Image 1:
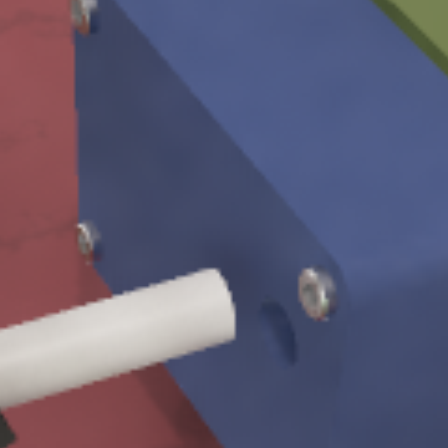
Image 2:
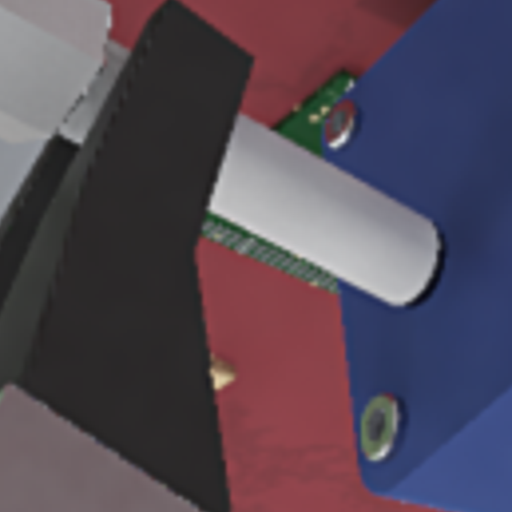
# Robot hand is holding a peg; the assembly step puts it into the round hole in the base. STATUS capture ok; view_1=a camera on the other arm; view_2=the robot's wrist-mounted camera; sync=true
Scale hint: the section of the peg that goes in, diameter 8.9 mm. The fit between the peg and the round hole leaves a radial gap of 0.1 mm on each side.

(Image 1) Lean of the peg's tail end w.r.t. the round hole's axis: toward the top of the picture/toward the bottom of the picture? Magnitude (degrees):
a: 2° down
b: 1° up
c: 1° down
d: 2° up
d

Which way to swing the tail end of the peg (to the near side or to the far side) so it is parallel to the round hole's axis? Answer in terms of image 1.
Near side

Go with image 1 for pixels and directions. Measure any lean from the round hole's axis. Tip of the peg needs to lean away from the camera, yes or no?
Yes
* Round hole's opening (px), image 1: (278, 333)
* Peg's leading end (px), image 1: (221, 304)
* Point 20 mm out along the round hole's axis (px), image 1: (132, 384)
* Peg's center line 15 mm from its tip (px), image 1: (105, 338)
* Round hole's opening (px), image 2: (419, 262)
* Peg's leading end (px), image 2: (408, 259)
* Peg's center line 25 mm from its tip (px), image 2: (235, 166)
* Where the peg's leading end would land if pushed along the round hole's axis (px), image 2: (448, 273)
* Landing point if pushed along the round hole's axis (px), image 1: (264, 289)

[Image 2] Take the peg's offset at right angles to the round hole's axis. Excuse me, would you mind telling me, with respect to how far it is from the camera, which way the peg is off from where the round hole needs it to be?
Too near the camera

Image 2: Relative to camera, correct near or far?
Far
